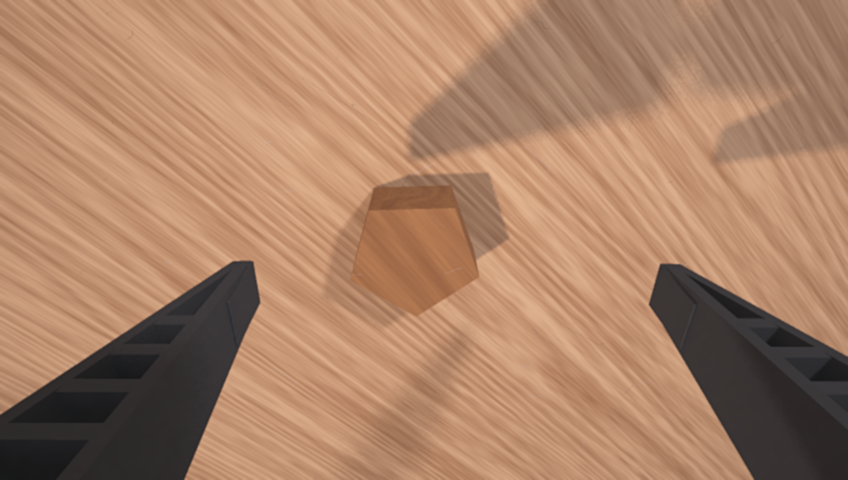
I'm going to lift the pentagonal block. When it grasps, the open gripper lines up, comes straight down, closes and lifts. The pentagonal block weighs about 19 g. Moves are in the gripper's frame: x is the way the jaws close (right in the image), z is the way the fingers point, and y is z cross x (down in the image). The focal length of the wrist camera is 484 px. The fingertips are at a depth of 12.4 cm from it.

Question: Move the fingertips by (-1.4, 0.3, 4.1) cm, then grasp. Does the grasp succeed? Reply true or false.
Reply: false

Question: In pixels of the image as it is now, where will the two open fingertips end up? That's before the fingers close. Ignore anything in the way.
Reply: (254, 222) and (559, 224)

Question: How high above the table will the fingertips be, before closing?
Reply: 2.5 cm
